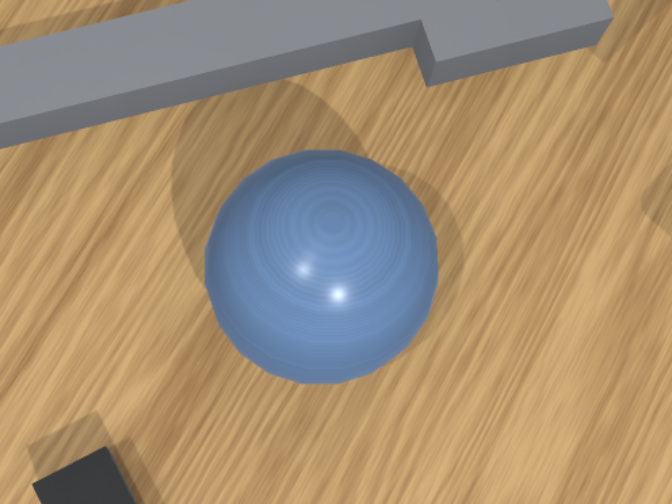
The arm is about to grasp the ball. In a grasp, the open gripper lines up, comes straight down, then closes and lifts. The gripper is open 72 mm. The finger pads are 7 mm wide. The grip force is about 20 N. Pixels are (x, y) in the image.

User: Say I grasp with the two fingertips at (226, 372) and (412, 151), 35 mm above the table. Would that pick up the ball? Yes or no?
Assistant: Yes
